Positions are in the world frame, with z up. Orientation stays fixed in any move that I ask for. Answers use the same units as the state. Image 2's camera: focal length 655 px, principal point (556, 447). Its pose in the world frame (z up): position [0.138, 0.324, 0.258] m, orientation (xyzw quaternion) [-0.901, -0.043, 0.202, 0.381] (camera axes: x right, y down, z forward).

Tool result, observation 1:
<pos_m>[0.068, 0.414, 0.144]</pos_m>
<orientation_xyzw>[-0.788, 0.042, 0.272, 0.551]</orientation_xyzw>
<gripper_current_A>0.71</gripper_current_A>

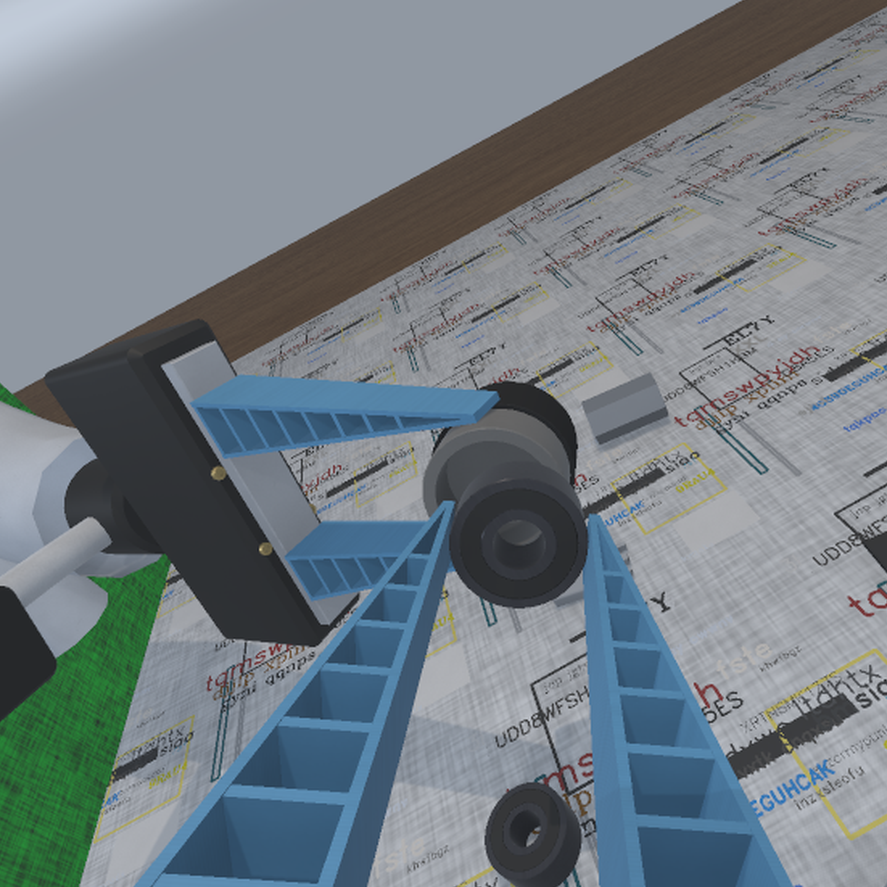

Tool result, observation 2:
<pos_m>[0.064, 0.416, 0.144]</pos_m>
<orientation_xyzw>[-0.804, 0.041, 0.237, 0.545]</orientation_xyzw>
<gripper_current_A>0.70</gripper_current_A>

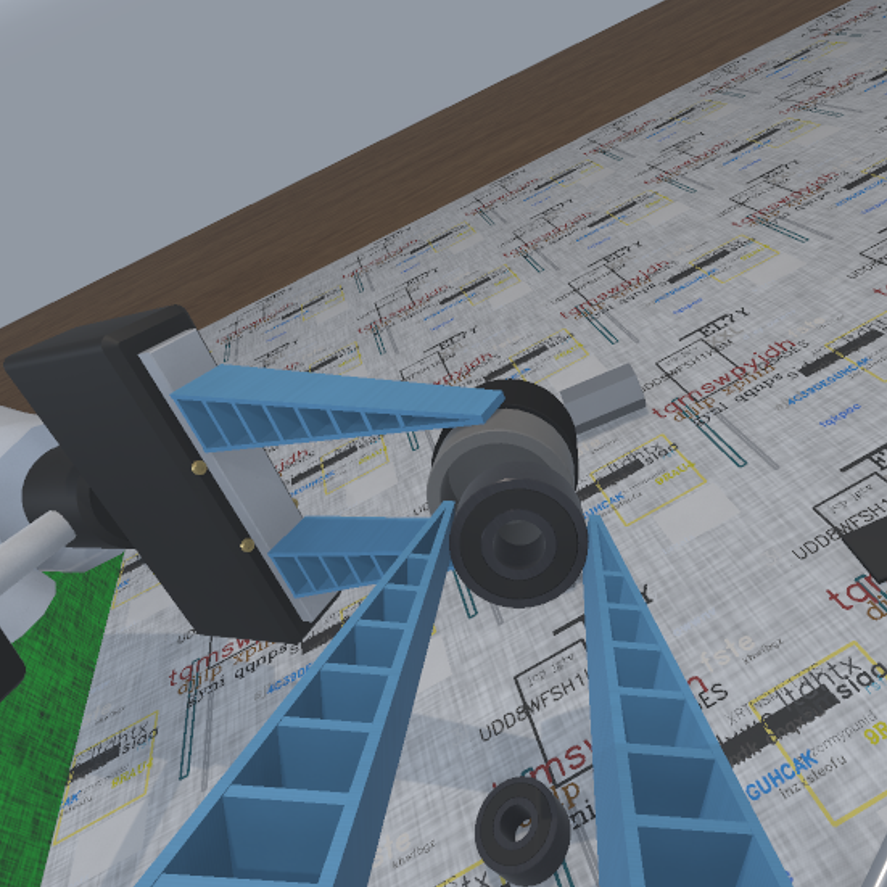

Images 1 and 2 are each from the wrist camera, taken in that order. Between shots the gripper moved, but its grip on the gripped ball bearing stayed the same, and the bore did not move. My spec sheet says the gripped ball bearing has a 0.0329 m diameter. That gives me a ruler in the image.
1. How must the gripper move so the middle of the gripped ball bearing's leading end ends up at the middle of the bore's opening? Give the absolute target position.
[0.054, 0.426, 0.142]
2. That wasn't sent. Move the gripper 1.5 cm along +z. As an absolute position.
[0.064, 0.416, 0.159]
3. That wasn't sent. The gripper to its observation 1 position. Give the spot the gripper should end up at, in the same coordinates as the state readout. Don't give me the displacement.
[0.068, 0.414, 0.144]
